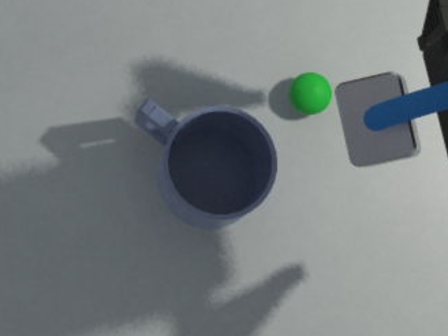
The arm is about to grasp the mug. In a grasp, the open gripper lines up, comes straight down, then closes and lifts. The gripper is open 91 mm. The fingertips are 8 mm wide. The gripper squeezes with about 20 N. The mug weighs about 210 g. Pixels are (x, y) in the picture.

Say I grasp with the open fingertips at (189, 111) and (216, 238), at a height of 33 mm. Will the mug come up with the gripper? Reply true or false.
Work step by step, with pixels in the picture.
Way in: clear.
The fingers overlap it by 55 mm from their tips.
Width at the pads: 74 mm
Once gripped, the pads press on it about 10° from head-on.
Weight: about 210 g
Center of mass: (206, 165), 7 mm horizontally from the middle of where it's gripped
The pads can hold that.
Answer: true
